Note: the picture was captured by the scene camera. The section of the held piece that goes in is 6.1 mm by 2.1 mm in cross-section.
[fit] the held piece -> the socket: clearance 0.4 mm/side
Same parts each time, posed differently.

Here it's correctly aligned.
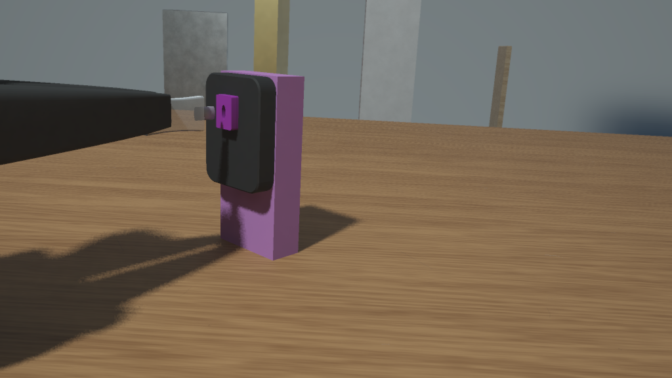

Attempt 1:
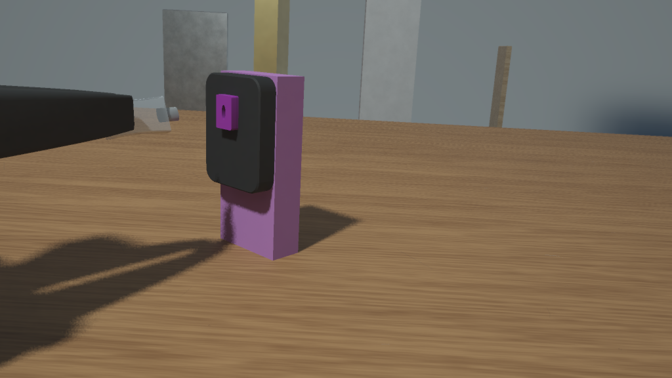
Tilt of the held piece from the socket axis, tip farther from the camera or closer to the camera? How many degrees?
farther, 5°
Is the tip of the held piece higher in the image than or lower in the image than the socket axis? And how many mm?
0 mm
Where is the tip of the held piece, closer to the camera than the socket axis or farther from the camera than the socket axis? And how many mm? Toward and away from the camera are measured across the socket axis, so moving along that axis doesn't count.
farther, 3 mm
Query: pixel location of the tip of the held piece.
[177, 113]
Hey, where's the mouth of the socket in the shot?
[223, 112]
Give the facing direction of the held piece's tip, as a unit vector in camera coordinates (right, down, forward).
[0.60, -0.17, 0.78]
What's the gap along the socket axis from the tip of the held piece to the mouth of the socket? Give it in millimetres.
22 mm

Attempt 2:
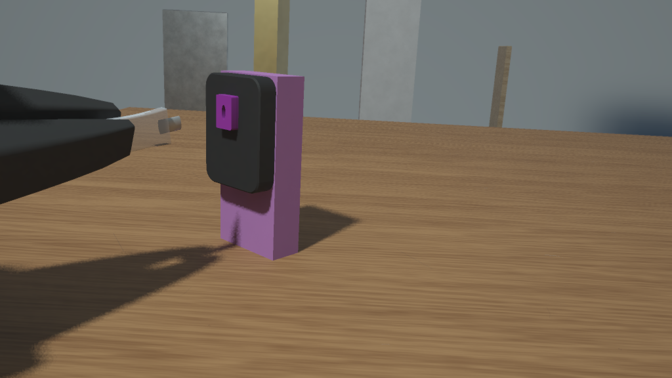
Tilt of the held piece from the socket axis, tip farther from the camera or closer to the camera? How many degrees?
closer, 1°
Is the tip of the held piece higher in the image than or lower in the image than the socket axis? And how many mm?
lower, 3 mm
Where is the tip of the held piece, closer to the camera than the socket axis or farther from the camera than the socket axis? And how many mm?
closer, 3 mm
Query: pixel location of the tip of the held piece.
[179, 122]
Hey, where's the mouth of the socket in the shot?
[223, 112]
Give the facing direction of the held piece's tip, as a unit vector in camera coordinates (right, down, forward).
[0.67, -0.28, 0.68]
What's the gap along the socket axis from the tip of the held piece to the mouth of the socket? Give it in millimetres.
25 mm

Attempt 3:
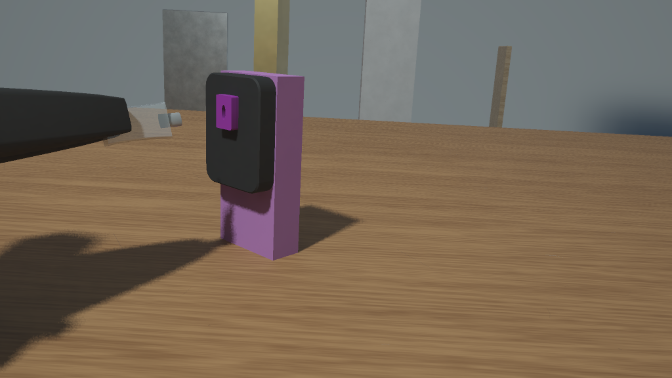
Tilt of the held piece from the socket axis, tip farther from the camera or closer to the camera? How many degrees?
closer, 3°
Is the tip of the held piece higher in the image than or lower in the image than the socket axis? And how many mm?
lower, 2 mm
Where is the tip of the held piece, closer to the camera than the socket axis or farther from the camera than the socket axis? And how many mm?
farther, 3 mm
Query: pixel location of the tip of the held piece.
[180, 119]
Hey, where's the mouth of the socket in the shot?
[223, 112]
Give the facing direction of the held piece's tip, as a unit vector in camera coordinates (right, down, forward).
[0.71, -0.17, 0.68]
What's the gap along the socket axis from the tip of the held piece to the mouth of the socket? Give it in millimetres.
21 mm

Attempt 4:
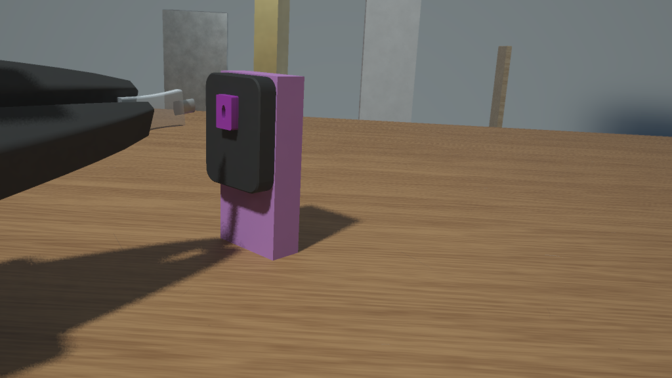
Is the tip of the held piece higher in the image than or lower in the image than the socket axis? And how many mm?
higher, 4 mm
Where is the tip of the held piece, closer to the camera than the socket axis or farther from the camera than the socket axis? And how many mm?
closer, 1 mm
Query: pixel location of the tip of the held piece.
[193, 105]
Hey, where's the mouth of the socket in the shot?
[223, 112]
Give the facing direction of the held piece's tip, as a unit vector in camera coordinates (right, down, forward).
[0.66, -0.25, 0.71]
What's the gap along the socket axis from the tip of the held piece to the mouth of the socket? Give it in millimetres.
16 mm

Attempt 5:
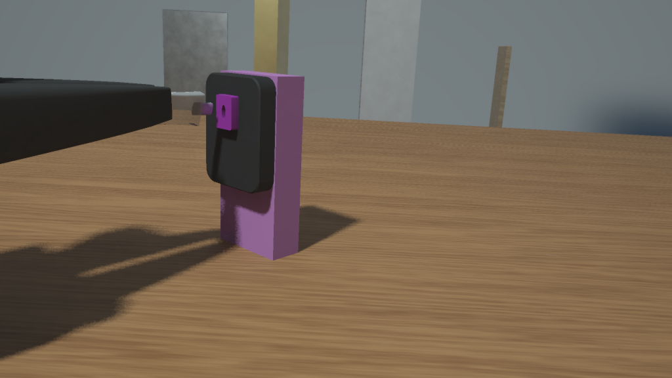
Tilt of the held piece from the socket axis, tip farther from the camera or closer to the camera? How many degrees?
0°
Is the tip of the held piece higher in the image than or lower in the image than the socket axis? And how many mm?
higher, 2 mm
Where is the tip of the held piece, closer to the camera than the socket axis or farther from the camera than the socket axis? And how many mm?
farther, 6 mm
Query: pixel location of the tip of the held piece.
[211, 109]
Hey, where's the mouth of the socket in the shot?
[223, 112]
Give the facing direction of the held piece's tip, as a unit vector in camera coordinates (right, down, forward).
[0.67, -0.09, 0.74]
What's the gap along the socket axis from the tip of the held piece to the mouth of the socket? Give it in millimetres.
2 mm
